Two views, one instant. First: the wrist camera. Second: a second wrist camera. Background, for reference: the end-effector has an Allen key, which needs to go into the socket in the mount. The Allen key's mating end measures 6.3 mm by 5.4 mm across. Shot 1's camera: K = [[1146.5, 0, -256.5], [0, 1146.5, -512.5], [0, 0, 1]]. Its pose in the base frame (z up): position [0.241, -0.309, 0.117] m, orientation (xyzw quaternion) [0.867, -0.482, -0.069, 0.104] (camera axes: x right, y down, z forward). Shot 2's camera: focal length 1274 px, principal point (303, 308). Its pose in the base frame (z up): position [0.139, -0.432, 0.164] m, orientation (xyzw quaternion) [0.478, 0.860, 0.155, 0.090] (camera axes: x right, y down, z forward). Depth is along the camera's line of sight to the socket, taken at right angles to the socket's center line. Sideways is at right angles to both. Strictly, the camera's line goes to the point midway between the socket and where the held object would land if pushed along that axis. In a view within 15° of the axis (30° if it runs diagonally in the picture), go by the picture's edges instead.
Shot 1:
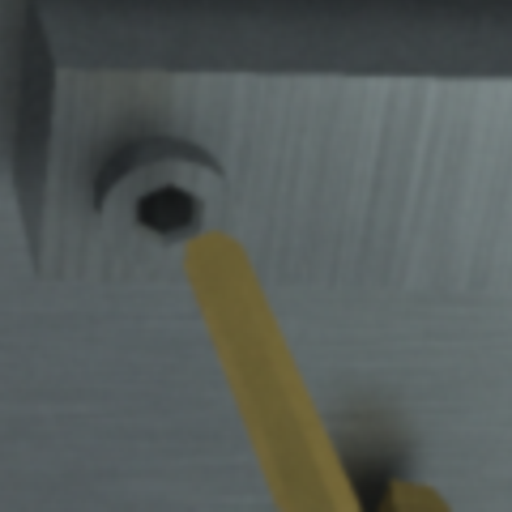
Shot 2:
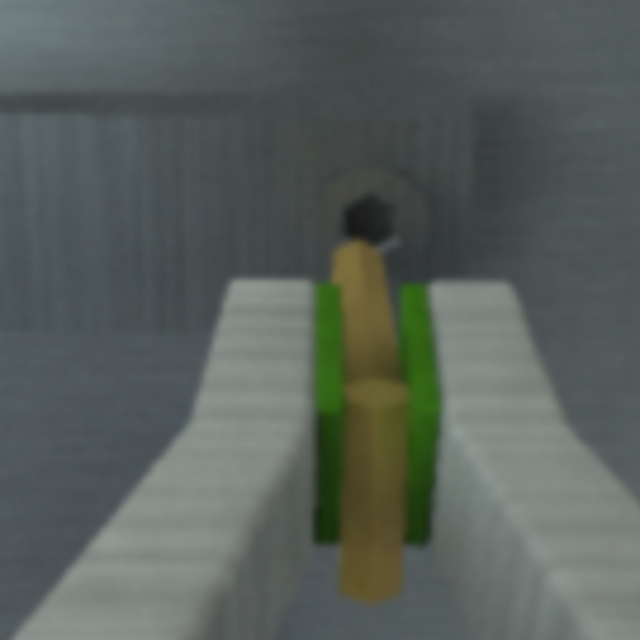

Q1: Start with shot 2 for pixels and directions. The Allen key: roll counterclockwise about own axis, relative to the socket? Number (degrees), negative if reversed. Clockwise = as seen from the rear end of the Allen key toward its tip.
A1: 0

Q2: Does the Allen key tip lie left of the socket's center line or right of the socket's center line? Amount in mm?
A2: 2 mm left

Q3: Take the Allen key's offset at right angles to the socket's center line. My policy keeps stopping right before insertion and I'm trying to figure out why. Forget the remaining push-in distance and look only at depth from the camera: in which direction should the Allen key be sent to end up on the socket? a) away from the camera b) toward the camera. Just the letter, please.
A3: b

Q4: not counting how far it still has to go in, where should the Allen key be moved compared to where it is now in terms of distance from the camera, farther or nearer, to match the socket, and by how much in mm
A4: nearer, 2 mm
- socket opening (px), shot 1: (168, 215)
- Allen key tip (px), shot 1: (210, 251)
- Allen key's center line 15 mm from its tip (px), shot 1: (274, 404)
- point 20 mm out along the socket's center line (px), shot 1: (243, 406)
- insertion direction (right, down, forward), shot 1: [0.02, -0.25, 0.97]
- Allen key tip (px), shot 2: (357, 263)
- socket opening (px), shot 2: (370, 225)
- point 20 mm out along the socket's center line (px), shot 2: (378, 280)
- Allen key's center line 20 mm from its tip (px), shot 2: (363, 324)
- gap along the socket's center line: 7 mm
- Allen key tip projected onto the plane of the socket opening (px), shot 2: (355, 246)
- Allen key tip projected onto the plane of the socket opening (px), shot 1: (187, 196)

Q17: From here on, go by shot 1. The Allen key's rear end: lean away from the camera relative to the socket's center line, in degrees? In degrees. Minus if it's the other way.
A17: 1

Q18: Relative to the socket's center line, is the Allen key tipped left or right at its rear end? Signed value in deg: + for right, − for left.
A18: 0
